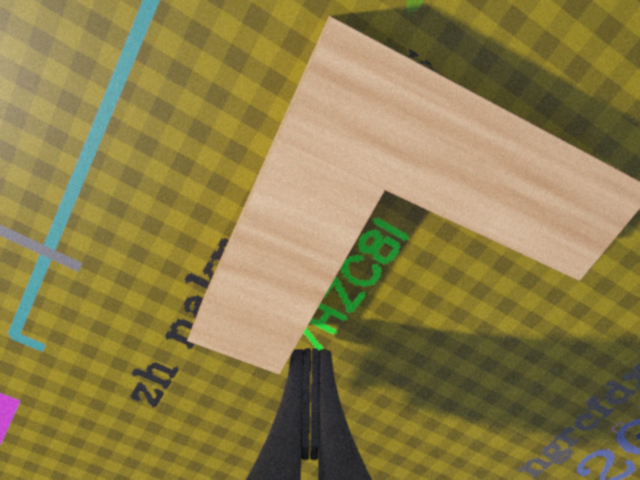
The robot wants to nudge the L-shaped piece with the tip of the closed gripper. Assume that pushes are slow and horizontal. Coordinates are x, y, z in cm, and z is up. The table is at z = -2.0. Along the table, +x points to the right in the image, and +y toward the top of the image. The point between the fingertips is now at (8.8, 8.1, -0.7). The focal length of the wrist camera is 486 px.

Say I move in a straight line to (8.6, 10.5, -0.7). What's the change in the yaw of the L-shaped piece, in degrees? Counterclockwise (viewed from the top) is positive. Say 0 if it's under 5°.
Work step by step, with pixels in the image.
The push goes from (311, 355) to (302, 283).
In the image, it goes mostly up.
The center of mass is at (379, 195).
The push's line passes left of the center of mass.
Pushing up, left of the center of mass, turns it clockwise.
Answer: -11
